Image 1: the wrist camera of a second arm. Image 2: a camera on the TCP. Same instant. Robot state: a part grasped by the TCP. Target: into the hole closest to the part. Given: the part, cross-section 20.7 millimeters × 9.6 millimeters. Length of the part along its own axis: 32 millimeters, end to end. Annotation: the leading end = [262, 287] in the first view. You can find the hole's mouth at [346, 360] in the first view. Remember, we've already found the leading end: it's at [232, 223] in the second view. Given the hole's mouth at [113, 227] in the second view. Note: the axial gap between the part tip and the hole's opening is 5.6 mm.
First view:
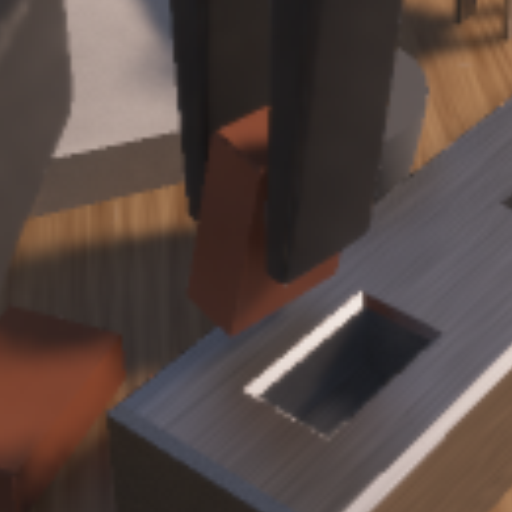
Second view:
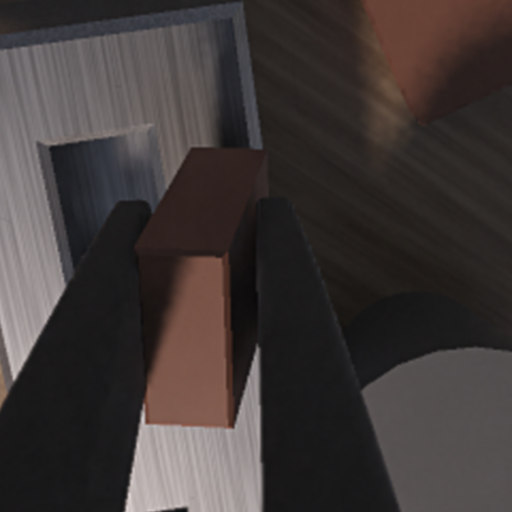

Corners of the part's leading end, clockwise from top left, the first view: [191, 299], [292, 241], [330, 275], [230, 336]
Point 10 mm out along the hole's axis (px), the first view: [345, 306]
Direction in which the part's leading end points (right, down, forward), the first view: [-0.19, 0.81, 0.56]
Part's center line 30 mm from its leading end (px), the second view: [188, 332]
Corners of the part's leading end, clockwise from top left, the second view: [196, 150], [263, 151], [266, 293], [202, 291]
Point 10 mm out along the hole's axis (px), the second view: [109, 255]
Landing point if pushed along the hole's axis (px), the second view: [230, 208]
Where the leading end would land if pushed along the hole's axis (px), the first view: [263, 316]
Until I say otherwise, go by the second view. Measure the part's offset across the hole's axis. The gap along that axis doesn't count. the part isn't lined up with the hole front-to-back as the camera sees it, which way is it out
forward, toward the camera
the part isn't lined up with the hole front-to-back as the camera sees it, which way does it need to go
back, away from the camera
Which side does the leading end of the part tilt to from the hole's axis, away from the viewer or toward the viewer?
Toward
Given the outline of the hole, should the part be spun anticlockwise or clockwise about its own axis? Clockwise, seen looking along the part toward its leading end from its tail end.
Anticlockwise
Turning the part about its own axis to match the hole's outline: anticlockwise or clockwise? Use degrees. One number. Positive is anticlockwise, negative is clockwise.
7
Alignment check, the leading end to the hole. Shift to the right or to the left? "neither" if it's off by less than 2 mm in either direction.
Left
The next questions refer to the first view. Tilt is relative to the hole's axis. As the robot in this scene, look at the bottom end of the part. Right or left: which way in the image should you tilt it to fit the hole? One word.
right
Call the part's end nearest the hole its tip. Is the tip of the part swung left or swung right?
It's swung left.
